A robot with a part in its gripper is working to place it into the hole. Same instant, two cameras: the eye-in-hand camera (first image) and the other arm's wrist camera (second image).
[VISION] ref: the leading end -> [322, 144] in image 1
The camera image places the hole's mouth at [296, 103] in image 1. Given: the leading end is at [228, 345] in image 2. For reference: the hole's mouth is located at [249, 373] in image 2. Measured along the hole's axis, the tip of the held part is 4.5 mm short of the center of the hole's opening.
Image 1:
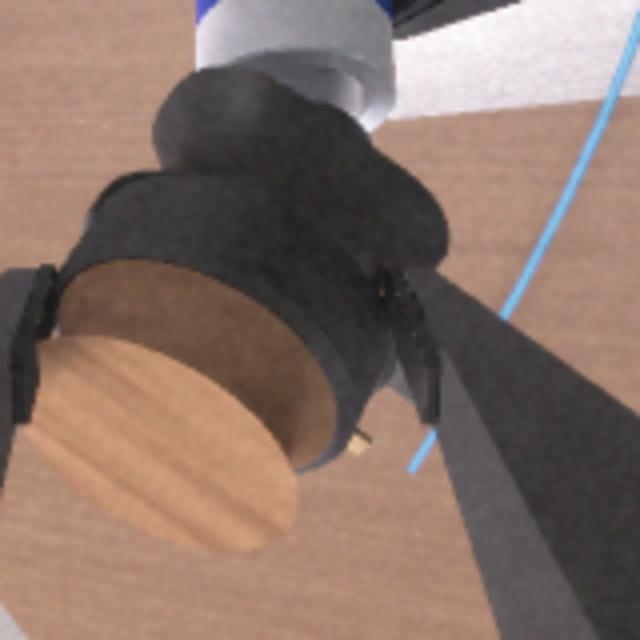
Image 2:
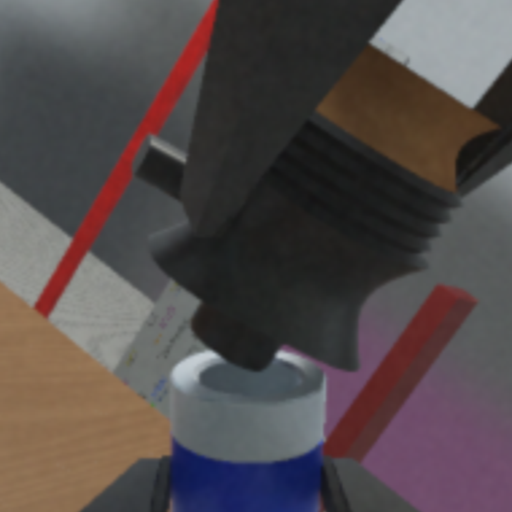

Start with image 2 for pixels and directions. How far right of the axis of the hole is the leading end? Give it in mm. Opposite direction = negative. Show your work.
Leading end at [228, 345], hole at [249, 373]
Gap along the axis ≈ 4.5 mm
Pushed straight in, it lands at [227, 374]
Its miss has a component of 21.5 px left
Scale that way ≈ 6.73 px/mm
Offset = 21.5 / 6.73 = 3.2 mm
Answer: -3.2
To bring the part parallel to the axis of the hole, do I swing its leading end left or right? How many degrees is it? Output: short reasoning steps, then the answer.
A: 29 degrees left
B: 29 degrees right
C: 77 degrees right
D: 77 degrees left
Leading end at [228, 345]
30 mm back along its center line: [339, 168]
If it were straight, that would be at [232, 136]
The difference has a component of 108.2 px right
At about 7.36 px/mm, that's 108.2 / 7.36 = 14.7 mm
Its back end leans asin(14.7 / 30) = 29° that way, so its leading end points left
Answer: B
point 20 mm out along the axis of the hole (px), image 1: [302, 261]
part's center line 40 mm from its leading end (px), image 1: [175, 403]
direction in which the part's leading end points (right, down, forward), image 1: [0.41, -0.64, 0.65]
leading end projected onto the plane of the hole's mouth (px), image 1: [320, 110]
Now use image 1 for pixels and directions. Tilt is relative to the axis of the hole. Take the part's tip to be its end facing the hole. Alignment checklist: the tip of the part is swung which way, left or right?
right
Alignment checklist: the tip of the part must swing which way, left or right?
left
